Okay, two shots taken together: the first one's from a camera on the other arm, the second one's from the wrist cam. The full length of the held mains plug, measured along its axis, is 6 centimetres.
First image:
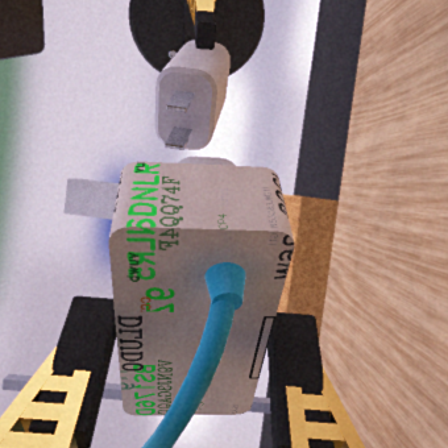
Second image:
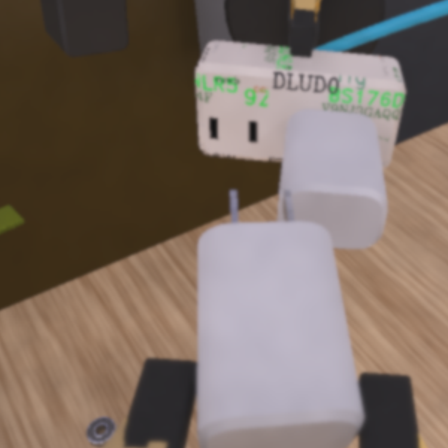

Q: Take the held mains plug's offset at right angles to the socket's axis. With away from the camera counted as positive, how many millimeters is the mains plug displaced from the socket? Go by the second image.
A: -12.3 mm
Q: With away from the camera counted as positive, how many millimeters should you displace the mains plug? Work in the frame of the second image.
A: 12.3 mm
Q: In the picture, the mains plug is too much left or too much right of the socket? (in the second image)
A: Too much right
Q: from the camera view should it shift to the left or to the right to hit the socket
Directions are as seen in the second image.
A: to the left
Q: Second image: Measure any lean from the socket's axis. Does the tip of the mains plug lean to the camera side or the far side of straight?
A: It leans to the camera side, by 9°.
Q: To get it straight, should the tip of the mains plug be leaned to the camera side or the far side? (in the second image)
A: Lean it 9° to the far side.
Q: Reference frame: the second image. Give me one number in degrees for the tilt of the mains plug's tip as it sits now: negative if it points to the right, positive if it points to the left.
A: +11°
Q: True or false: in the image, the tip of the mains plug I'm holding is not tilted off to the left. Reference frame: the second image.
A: False
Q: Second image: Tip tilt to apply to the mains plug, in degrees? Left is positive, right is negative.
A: -11°
